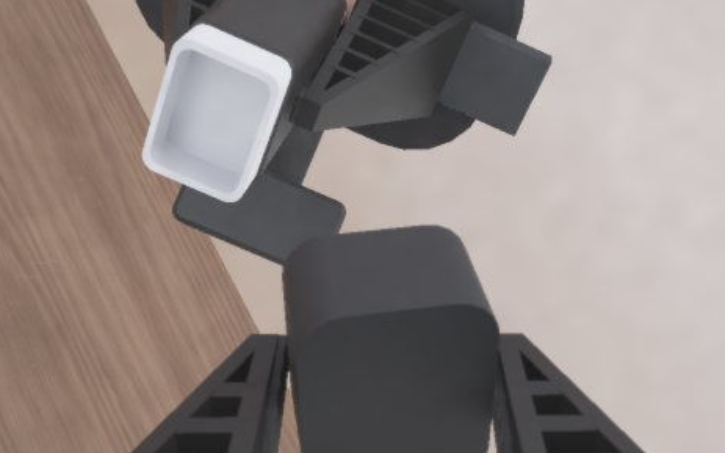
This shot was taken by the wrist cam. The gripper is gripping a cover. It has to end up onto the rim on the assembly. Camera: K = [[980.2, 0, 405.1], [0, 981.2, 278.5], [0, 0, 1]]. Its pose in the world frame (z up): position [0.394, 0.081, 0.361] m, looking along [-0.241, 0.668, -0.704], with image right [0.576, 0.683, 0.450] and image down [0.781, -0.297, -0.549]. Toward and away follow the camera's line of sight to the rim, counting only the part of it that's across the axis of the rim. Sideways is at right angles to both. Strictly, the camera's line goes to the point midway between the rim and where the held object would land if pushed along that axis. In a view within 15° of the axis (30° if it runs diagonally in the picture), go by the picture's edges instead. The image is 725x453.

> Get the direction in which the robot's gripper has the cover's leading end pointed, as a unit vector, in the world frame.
[-0.77, 0.56, -0.31]
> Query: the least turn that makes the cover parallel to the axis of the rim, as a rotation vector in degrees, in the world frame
[5, -4, -20]
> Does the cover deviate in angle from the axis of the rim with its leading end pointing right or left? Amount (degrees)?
21 degrees left
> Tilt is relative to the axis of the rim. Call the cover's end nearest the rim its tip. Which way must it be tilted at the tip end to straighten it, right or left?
right
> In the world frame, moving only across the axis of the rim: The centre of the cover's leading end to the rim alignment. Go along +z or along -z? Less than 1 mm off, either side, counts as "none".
-z
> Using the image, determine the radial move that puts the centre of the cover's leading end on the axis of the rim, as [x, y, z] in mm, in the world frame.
[-27.9, -18.7, -3.4]
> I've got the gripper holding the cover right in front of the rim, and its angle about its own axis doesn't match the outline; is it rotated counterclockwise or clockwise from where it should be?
It's rotated 22° counterclockwise from where it should be.
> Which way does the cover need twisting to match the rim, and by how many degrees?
Clockwise, 22°
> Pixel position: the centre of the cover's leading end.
(375,321)
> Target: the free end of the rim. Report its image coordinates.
(208,123)
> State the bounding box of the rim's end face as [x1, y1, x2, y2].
[138, 32, 283, 207]
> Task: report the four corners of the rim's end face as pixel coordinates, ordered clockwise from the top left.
(176,32), (283,79), (238,207), (138,164)
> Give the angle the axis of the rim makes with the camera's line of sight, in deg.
27
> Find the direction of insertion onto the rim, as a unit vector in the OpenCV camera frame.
[0.13, -0.48, 0.87]
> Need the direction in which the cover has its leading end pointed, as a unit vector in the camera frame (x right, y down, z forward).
[-0.20, -0.60, 0.78]
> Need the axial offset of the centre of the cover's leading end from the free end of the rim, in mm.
30.9
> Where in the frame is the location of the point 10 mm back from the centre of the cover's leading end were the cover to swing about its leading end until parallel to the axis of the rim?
(362,364)
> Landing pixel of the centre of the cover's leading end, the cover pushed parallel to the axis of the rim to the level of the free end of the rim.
(406,219)
